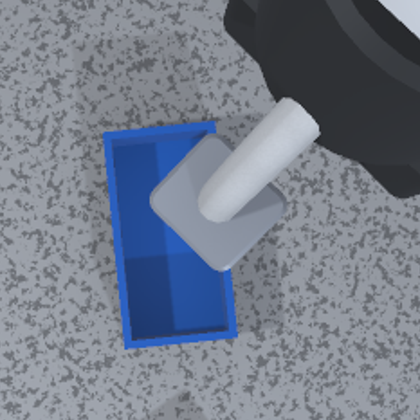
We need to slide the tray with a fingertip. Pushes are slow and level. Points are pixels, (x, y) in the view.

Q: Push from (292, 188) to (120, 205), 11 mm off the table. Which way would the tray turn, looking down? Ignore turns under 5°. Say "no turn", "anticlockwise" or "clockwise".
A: anticlockwise
